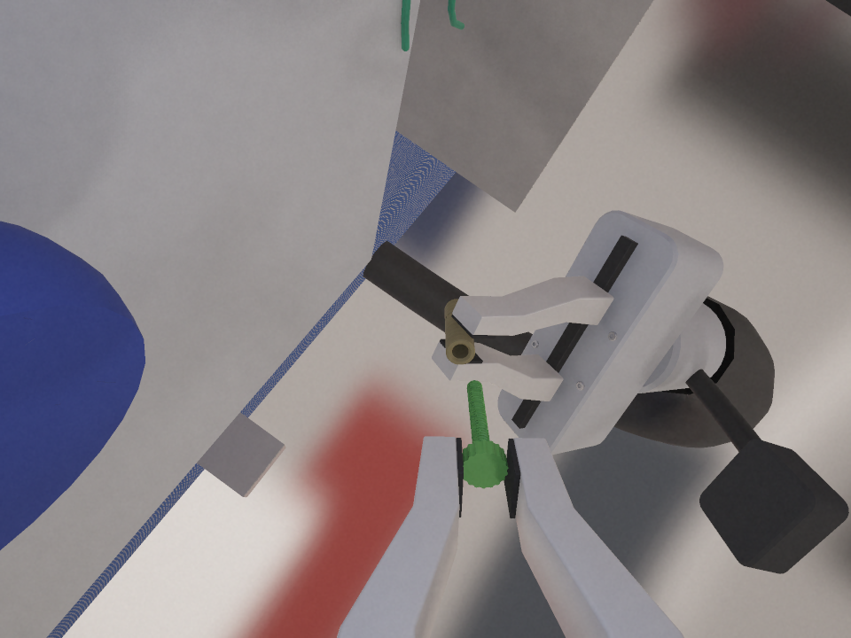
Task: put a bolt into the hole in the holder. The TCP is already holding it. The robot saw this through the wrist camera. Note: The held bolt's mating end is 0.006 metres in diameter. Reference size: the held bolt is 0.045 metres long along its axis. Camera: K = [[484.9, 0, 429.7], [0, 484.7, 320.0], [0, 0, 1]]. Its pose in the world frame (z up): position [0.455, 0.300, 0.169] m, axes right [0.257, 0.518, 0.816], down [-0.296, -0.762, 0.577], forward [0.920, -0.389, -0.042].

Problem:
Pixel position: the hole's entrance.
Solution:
(460, 352)
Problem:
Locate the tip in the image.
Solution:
(474, 386)
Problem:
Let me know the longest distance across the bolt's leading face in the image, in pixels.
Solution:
15 px
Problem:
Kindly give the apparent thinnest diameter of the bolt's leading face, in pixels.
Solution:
12 px
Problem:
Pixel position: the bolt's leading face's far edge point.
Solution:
(475, 392)
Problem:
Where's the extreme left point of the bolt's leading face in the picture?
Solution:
(467, 386)
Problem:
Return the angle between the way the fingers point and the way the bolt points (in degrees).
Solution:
0°
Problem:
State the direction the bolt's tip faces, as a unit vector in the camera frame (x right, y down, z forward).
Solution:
[0.01, -0.45, 0.89]
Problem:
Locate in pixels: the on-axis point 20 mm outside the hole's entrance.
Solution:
(462, 377)
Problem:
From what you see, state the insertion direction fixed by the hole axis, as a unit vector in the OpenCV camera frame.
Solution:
[0.01, -0.45, 0.89]
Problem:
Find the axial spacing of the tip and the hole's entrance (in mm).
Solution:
27.9 mm
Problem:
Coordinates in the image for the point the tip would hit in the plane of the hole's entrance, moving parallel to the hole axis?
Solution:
(470, 350)
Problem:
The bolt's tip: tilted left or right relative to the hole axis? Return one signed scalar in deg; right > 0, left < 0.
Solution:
0
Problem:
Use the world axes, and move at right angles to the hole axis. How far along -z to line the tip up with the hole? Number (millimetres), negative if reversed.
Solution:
+2.7
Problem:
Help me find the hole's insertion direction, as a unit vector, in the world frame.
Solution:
[0.96, 0.00, -0.28]
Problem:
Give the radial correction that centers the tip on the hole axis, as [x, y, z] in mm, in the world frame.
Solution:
[-0.8, -3.4, -2.7]
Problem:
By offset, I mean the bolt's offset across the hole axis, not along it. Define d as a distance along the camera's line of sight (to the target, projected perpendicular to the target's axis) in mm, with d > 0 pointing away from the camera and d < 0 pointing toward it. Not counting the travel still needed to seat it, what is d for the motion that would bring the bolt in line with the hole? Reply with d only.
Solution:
0.9
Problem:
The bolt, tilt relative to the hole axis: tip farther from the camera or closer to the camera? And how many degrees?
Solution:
0°
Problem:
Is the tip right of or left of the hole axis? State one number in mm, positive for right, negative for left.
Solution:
+4.3
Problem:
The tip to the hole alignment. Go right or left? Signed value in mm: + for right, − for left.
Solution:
-4.3
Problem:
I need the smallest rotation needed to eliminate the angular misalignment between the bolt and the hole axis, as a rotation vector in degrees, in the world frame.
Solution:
[0, 0, 0]
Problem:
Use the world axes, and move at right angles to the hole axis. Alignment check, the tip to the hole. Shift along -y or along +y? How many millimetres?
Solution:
-y, 3.4 mm
